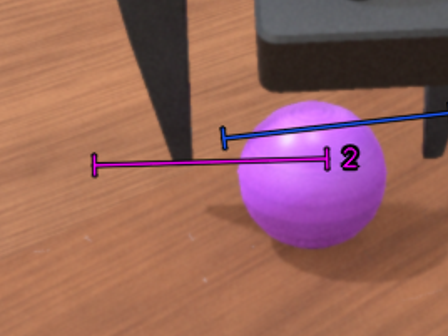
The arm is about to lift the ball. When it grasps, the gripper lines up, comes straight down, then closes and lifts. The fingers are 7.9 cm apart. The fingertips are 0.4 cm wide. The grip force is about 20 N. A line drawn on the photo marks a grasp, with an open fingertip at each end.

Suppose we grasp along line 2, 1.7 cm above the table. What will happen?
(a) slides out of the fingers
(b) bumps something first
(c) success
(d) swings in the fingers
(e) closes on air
b
